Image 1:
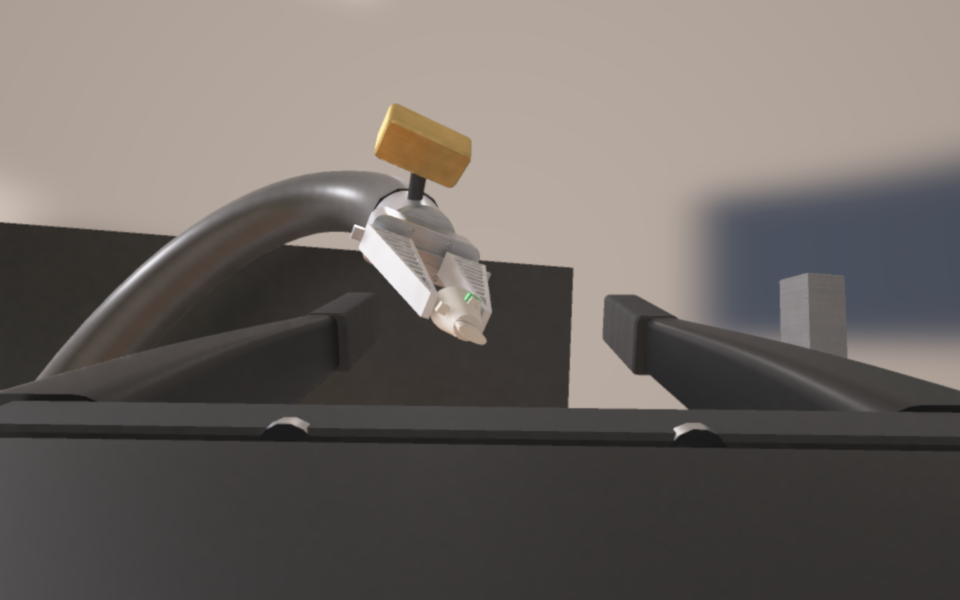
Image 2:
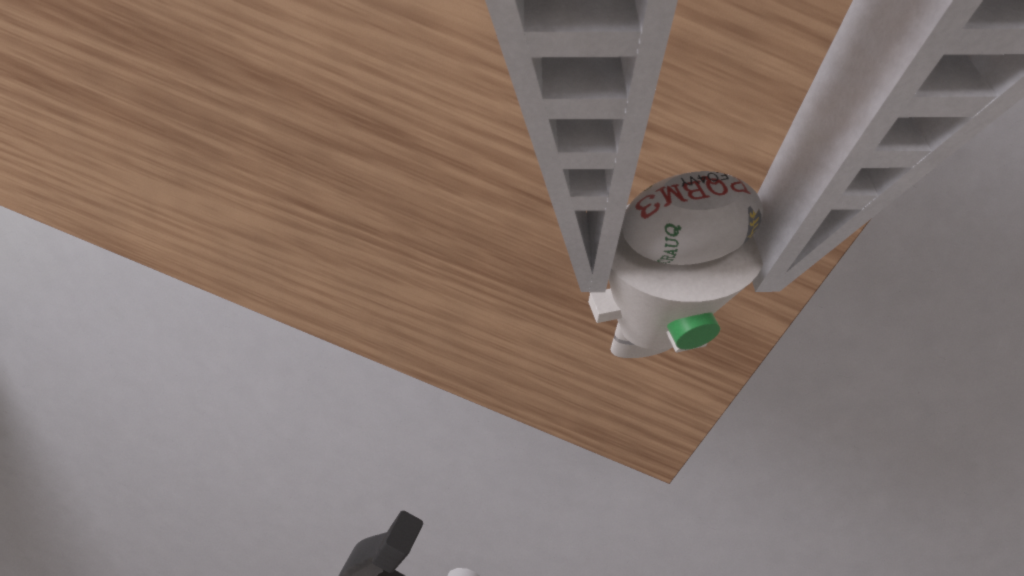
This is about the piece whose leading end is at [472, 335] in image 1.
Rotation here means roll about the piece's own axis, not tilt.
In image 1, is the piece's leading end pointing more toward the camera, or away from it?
Toward
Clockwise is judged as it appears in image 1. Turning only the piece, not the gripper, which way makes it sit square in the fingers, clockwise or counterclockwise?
Counterclockwise
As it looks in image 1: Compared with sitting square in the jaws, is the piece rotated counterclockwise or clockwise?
Clockwise
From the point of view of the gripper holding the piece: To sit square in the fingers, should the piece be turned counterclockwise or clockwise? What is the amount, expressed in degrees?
Clockwise, 13.6°
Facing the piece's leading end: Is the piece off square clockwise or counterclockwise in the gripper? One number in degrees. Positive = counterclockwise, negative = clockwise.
-13.6
